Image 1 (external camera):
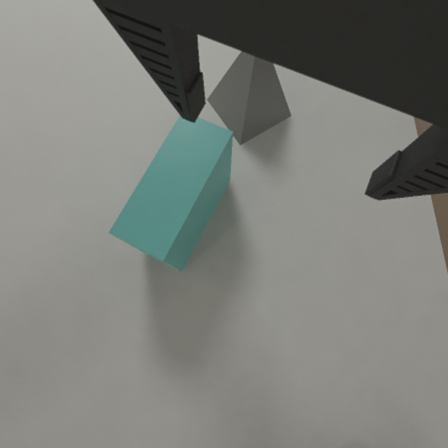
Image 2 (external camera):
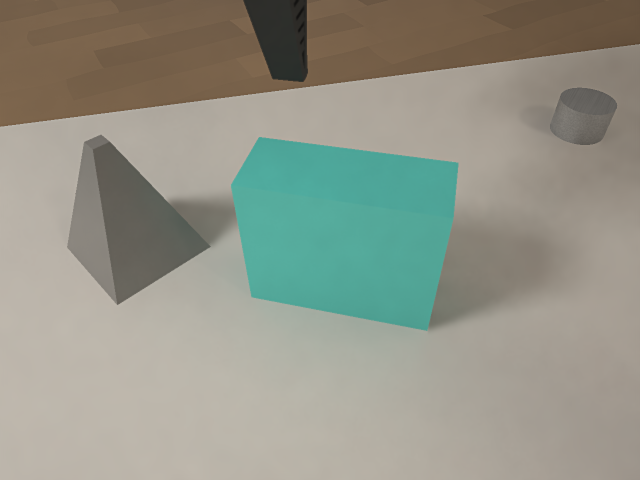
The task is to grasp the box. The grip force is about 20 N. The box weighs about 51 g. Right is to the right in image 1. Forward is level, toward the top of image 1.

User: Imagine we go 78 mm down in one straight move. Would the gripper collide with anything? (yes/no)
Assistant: yes
